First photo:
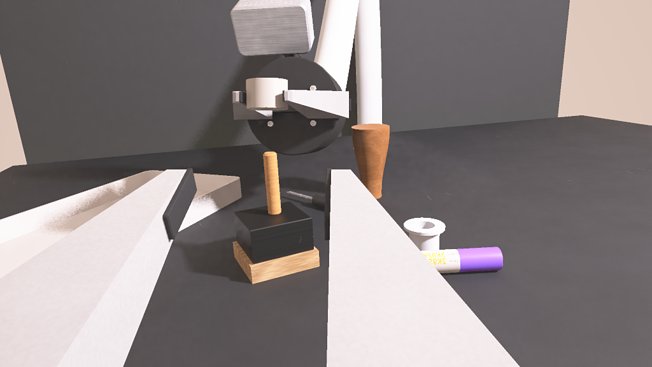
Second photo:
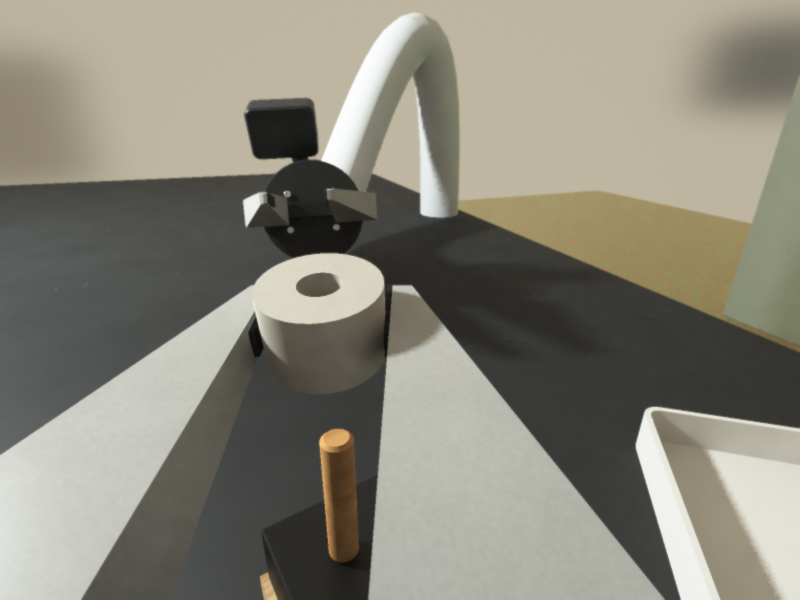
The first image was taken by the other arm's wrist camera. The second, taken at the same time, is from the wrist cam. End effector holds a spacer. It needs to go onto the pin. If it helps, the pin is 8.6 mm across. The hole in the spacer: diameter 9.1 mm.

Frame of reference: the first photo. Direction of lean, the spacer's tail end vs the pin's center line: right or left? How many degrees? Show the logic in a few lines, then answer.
Lower end at (267, 109)
10 mm back along its center line: (267, 93)
If it were straight, that would be at (266, 93)
The difference has a component of 1.0 px right
At about 1.62 px/mm, that's 1.0 / 1.62 = 0.6 mm
Its tail end leans asin(0.6 / 10) = 3° that way, so its lower end points left
So: 3° right
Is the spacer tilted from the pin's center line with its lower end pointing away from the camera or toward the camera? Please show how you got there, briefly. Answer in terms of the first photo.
If it were straight, the spacer would be seen about 84° from end-on
It's seen about 94° from end-on
Its tail end leans 94 - 84 = 10° away from the camera, so its lower end points toward the camera
So: Toward
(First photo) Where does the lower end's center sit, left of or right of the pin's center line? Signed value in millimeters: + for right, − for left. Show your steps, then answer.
Lower end at (267, 109), pin at (269, 152)
Gap along the axis ≈ 27.0 mm
Pushed straight on, it lands at (271, 151)
Its miss has a component of 1.4 px right
Scale that way ≈ 1.57 px/mm
Offset = 1.4 / 1.57 = 0.9 mm
So: 0.9
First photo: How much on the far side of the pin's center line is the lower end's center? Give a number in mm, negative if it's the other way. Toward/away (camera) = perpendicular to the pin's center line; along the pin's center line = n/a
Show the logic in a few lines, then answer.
The first photo: lower end at (267, 109), pin at (269, 152)
The second photo: lower end at (328, 352), pin at (336, 437)
Let g be the gap along the axis, d the offset away from the first photo's camera, and s the offset to the right in the first photo
s ≈ 0.9 mm
In the first photo it looks 27.2 mm out along the axis: 0.98 g + 0.21 d = 27.2
In the second photo it looks 18.1 mm out along the axis: 0.76 g - 0.64 d - 0.06 s = 18.1
Solving: g = 27.0 mm, d = 3.7 mm
So: 3.7
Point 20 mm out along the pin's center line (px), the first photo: (267, 121)
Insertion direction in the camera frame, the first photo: [0.05, 0.96, 0.28]
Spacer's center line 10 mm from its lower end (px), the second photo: (323, 315)
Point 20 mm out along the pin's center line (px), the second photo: (331, 369)
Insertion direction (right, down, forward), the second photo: [0.00, 0.92, 0.40]
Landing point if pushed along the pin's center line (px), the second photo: (334, 448)
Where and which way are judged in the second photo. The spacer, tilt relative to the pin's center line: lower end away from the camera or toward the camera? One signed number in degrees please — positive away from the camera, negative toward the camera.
11
